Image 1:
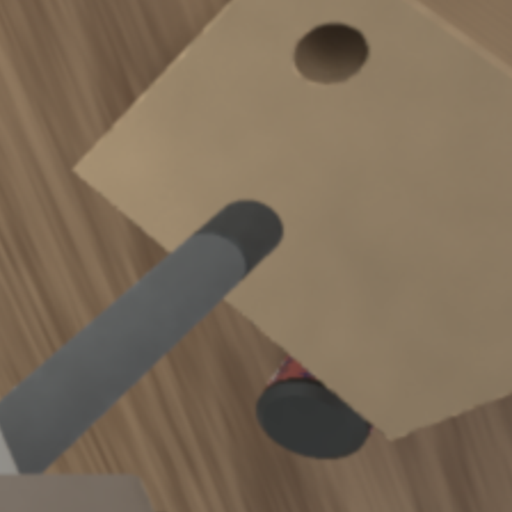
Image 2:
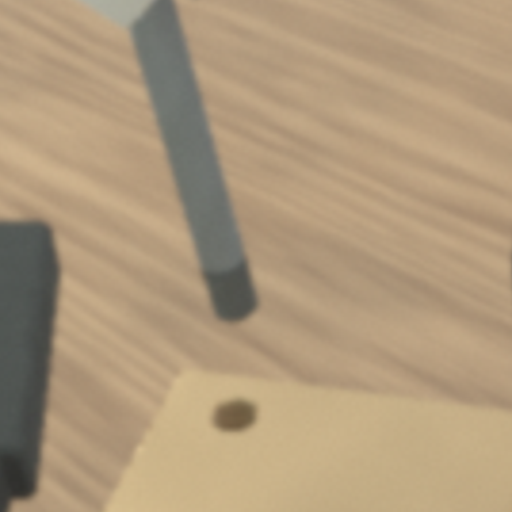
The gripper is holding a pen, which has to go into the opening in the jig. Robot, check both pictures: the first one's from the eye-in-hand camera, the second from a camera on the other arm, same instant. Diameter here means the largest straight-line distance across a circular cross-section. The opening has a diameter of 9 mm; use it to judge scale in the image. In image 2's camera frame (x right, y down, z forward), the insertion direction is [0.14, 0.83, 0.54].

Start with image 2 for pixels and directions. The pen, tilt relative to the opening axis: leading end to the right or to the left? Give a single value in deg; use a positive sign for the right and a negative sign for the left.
+4

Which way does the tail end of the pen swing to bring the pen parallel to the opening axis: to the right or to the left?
Right

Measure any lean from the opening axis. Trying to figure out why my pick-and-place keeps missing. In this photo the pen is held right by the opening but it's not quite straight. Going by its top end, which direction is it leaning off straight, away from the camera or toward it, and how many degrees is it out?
Away from the camera, 2°

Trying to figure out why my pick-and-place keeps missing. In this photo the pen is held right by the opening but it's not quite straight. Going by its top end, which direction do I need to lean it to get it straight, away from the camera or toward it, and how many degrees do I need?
Toward the camera, 2°

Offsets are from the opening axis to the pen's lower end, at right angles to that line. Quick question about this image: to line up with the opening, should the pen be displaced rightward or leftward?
It should be displaced leftward.

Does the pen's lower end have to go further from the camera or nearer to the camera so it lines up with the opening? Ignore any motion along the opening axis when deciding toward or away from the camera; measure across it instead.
Further

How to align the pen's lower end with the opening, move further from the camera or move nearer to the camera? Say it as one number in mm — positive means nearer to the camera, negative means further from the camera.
-10.0

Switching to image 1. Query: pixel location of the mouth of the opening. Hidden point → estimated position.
(328, 55)

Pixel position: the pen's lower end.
(251, 225)

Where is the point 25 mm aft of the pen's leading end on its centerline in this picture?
(156, 311)

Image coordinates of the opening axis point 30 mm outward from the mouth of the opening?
(250, 141)

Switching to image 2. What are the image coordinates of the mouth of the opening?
(235, 414)

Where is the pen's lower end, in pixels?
(237, 311)

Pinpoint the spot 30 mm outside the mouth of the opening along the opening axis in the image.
(210, 292)

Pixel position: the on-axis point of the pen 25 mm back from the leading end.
(203, 194)

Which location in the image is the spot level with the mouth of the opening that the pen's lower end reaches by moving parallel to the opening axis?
(263, 445)

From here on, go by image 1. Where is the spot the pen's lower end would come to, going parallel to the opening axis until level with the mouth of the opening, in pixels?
(334, 124)
